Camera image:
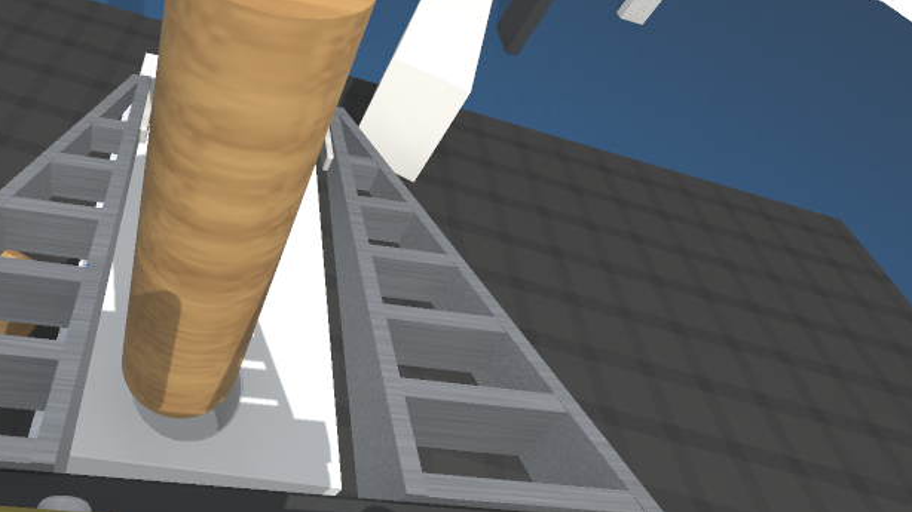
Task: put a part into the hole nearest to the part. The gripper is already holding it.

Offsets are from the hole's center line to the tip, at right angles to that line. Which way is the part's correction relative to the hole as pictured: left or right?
Right
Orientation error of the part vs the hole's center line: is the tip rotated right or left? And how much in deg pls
right, 3°
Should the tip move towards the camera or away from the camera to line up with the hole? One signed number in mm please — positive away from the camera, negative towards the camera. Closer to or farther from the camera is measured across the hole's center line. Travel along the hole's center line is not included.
+3.9
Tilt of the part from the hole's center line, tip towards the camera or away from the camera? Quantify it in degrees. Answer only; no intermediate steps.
towards, 1°
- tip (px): (181, 358)
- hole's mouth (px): (188, 380)
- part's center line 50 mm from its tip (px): (205, 259)
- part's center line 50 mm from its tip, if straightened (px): (214, 265)
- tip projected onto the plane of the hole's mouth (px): (171, 386)
